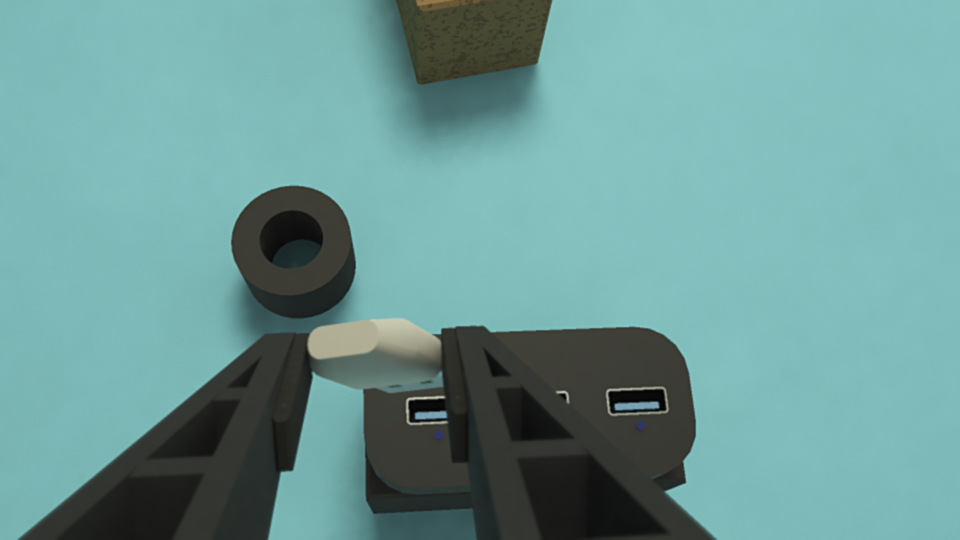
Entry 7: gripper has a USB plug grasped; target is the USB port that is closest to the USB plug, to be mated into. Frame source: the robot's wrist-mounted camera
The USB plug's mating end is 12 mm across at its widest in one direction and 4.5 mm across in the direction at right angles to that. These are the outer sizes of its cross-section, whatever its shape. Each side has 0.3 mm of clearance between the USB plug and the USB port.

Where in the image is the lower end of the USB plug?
(422, 375)
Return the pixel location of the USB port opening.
(437, 410)
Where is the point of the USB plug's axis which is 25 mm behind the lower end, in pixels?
(356, 345)
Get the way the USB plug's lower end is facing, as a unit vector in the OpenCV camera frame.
[0.30, 0.28, 0.91]
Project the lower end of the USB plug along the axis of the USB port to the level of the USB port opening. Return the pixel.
(421, 425)
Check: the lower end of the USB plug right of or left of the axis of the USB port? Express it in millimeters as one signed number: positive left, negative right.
3.5
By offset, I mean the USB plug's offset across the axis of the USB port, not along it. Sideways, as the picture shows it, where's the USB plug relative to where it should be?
Too far left
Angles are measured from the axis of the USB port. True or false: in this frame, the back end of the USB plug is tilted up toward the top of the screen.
False
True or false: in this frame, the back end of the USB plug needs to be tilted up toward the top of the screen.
True
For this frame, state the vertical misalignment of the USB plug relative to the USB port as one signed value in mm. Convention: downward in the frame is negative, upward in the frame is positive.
-3.3 mm
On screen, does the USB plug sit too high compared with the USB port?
No
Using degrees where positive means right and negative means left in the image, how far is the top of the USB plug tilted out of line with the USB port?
-21°
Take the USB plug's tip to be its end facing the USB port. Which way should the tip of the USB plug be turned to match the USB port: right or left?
Left
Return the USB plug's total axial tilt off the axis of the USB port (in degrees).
22°
